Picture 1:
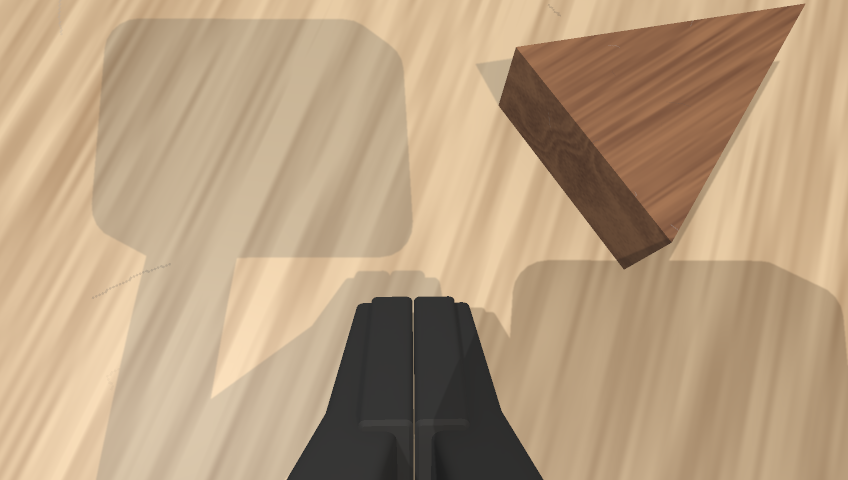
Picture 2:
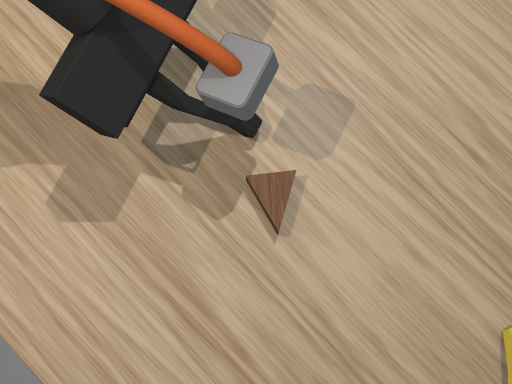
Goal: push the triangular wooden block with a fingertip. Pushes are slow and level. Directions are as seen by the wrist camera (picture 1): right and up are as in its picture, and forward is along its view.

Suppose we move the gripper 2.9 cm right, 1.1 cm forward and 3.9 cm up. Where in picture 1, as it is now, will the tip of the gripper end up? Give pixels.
[570, 113]

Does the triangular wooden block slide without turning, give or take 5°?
No.
